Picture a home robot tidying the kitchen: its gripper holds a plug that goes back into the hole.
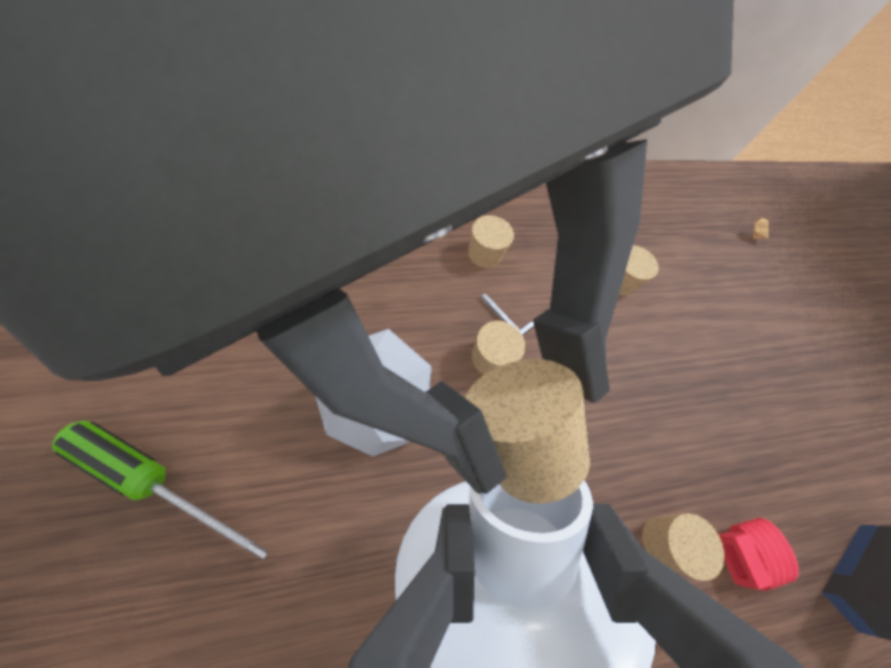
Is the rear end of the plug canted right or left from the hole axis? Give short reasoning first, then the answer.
Leading end at [539, 460]
20 mm back along its center line: [525, 413]
If it were straight, that would be at [547, 406]
The difference has a component of 20.6 px left
At about 3.64 px/mm, that's 20.6 / 3.64 = 5.7 mm
Its rear end leans asin(5.7 / 20) = 17° that way, so its leading end points right
Final answer: Left
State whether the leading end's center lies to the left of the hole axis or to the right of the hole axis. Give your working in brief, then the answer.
Leading end at [539, 460], hole at [528, 487]
Gap along the axis ≈ 7.7 mm
Pushed straight in, it lands at [536, 479]
Its miss has a component of 6.8 px right
Scale that way ≈ 3.35 px/mm
Offset = 6.8 / 3.35 = 2.0 mm
Final answer: Right
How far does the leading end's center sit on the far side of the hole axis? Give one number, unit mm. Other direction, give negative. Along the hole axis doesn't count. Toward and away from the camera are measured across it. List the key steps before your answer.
Leading end at [539, 460], hole at [528, 487]
Gap along the axis ≈ 7.7 mm
Pushed straight in, it lands at [536, 479]
Its miss has a component of 9.7 px to the far side
Scale that way ≈ 2.36 px/mm
Offset = 9.7 / 2.36 = 4.1 mm
Final answer: +4.1
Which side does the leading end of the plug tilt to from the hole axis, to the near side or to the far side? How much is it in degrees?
Far side, 12°
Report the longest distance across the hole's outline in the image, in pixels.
108 px
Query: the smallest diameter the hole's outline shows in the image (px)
77 px
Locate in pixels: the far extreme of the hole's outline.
[533, 453]
